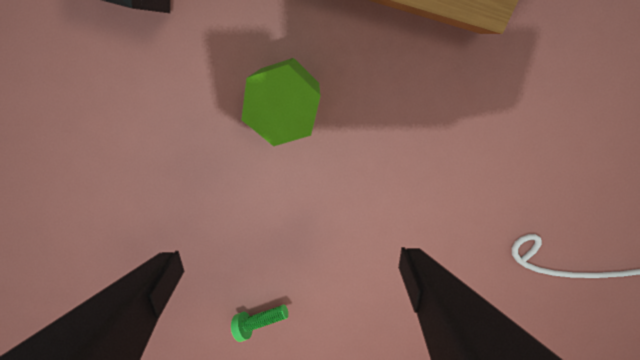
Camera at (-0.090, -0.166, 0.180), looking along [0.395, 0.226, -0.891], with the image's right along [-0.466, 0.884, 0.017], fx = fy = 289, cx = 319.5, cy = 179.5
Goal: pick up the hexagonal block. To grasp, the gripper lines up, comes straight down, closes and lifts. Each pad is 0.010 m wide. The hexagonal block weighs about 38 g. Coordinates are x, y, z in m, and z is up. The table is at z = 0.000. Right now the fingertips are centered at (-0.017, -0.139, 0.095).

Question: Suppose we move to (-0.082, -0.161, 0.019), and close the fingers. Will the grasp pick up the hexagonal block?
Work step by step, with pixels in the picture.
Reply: Open fingertips: (234, 53) and (397, 51)
Their height above the table: 0.019 m
Way in: clear.
The fingers overlap it by 0.021 m from their tips.
They only catch its edge, so the first finger pushes it aside.
Answer: No.
